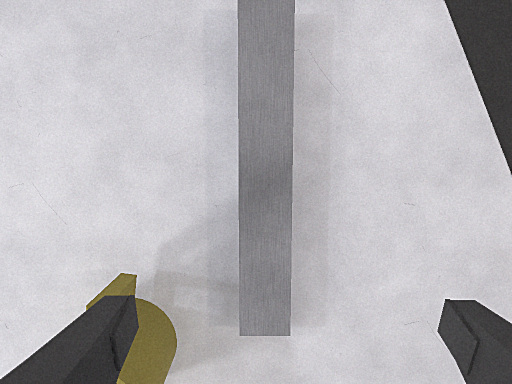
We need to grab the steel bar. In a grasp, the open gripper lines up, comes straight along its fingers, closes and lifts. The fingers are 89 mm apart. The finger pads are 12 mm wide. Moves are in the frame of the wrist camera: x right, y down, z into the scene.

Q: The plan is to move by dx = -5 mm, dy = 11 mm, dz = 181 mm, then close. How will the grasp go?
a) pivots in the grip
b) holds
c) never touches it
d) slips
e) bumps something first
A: a
